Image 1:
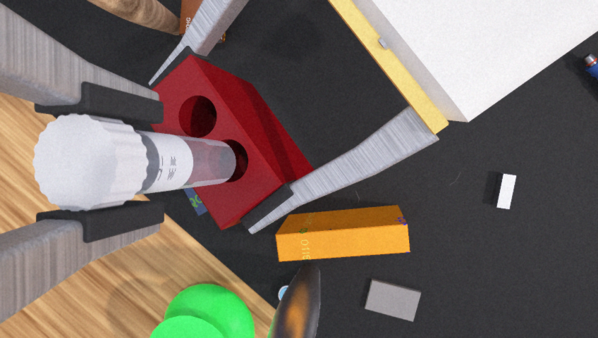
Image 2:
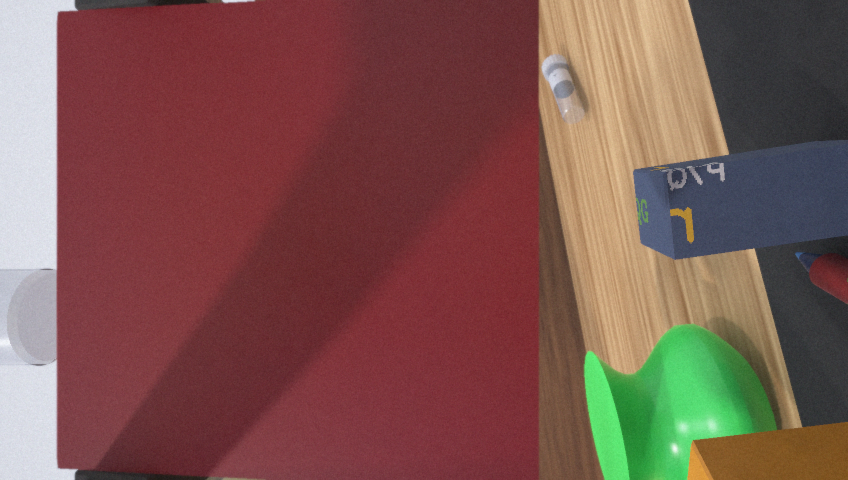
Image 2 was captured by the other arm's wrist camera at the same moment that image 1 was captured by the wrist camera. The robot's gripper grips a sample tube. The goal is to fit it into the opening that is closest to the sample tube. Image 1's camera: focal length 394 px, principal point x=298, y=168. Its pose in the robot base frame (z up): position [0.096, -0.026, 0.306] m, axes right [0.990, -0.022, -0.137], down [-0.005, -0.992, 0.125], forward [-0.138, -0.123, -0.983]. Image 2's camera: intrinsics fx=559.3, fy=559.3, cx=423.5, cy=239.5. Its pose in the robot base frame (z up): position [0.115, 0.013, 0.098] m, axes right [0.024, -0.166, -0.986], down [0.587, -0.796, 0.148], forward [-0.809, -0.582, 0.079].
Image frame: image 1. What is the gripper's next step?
Swing the sample tube's tail end 2 degrees farther from the camera, pivoting on its tip. Then slide it straight in.
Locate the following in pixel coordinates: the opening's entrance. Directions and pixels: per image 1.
x=228, y=160
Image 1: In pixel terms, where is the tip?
x=216, y=162
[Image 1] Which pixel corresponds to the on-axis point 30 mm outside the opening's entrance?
x=187, y=161
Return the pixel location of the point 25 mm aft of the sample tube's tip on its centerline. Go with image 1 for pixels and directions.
x=182, y=162
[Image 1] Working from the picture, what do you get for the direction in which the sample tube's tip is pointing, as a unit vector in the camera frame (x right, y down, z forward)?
[0.22, -0.02, 0.98]
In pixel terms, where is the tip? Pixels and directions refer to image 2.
x=52, y=316
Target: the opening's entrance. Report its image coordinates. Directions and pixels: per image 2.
x=109, y=314
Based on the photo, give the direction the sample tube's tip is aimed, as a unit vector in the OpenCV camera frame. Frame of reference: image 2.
[1.00, -0.01, -0.08]
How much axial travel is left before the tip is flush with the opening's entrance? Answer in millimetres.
10.4 mm
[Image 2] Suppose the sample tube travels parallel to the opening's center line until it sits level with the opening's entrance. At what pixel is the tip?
x=109, y=317
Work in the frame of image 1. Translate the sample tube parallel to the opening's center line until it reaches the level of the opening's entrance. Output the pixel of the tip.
x=228, y=161
